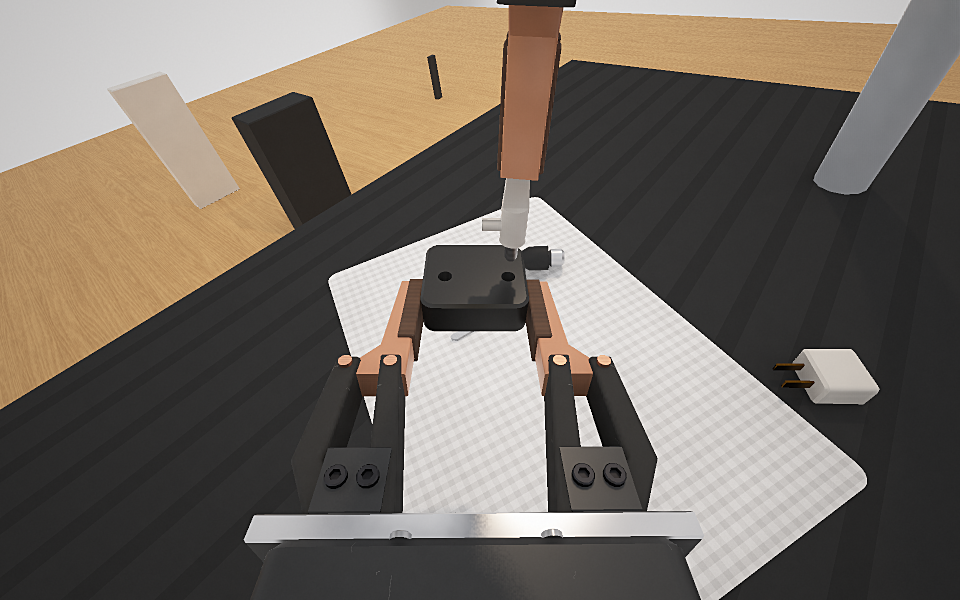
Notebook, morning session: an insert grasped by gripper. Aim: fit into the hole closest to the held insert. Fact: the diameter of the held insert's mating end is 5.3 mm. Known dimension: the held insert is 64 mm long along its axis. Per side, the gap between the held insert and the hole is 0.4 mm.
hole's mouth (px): [508, 276]
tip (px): [510, 258]
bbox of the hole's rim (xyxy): [501, 271, 515, 281]
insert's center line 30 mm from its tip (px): [516, 195]
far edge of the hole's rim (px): [508, 271]
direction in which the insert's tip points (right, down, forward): [-0.01, 0.69, 0.72]
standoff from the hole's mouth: 8.2 mm
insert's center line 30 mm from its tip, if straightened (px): [516, 195]
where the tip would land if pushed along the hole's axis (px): [509, 273]

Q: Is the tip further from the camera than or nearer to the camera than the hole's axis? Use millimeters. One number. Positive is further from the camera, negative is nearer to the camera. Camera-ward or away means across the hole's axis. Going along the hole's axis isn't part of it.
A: +2.1
